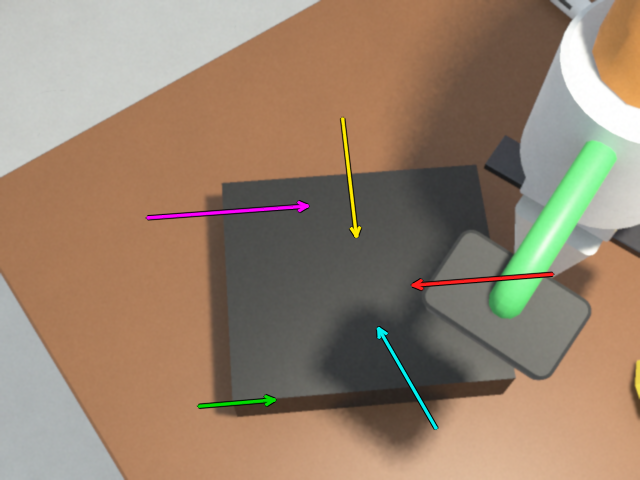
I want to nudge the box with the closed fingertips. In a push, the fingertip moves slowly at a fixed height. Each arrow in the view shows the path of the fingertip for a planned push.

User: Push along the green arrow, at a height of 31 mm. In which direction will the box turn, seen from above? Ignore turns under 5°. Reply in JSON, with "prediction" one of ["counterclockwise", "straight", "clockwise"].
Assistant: {"prediction": "counterclockwise"}
